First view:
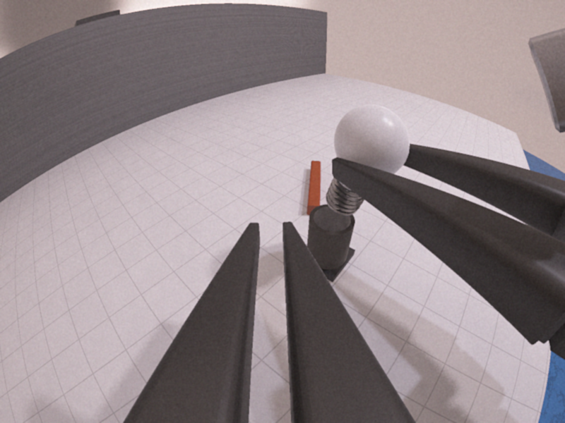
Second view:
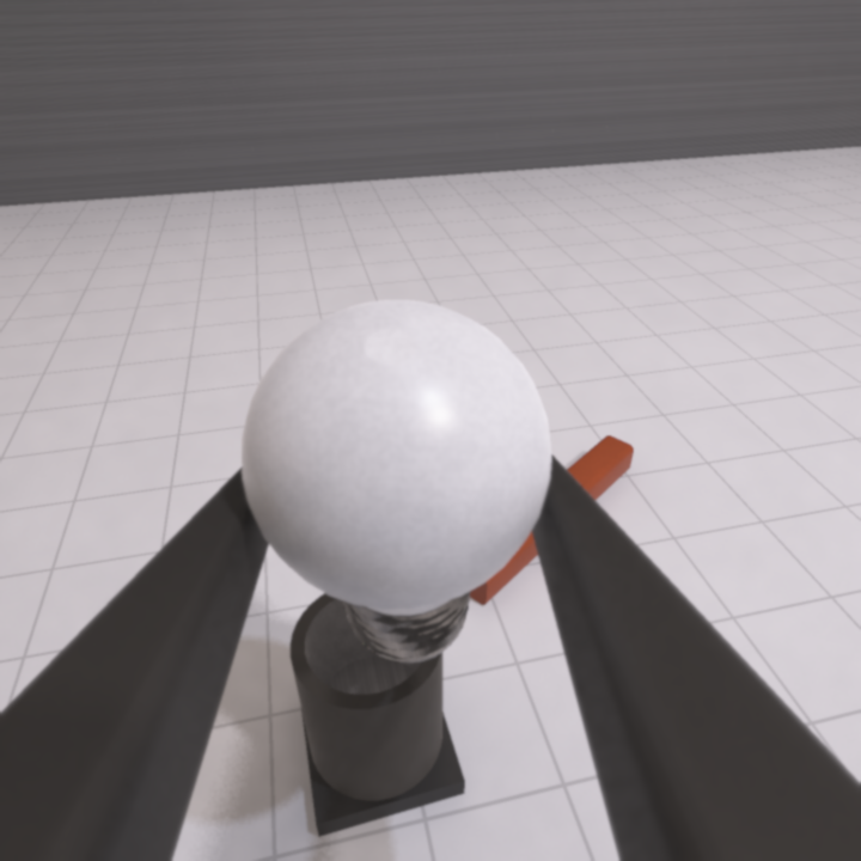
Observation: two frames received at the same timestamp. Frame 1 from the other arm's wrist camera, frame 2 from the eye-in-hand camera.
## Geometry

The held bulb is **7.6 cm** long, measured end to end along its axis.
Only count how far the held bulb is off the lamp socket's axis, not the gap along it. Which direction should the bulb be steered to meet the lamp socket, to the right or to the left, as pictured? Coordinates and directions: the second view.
It should be steered to the left.

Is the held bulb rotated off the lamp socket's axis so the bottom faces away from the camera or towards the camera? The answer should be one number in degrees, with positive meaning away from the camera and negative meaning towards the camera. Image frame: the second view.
16

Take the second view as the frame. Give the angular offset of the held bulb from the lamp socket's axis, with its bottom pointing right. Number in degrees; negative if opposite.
1

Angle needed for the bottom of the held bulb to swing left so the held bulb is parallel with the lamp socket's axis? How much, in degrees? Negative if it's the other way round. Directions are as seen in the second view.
1

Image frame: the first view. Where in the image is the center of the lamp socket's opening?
[332, 218]

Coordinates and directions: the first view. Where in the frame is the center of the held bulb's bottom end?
[342, 201]

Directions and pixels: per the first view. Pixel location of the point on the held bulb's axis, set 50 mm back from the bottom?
[369, 147]

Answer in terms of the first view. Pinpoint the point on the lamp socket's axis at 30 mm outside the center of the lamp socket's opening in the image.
[337, 183]

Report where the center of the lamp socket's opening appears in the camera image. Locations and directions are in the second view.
[366, 638]

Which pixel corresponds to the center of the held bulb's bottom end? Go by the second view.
[408, 604]

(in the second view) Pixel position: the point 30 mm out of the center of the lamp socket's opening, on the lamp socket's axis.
[356, 540]

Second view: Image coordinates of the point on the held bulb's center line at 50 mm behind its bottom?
[399, 469]

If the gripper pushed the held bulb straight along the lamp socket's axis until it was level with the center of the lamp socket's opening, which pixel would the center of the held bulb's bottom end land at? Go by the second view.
[409, 634]

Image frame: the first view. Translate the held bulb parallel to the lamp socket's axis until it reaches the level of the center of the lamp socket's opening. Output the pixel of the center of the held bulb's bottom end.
[340, 212]

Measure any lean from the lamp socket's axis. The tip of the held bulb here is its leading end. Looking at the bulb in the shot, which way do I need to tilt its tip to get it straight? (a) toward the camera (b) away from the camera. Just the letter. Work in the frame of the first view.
a

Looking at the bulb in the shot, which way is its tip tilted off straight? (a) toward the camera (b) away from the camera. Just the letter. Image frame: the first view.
b
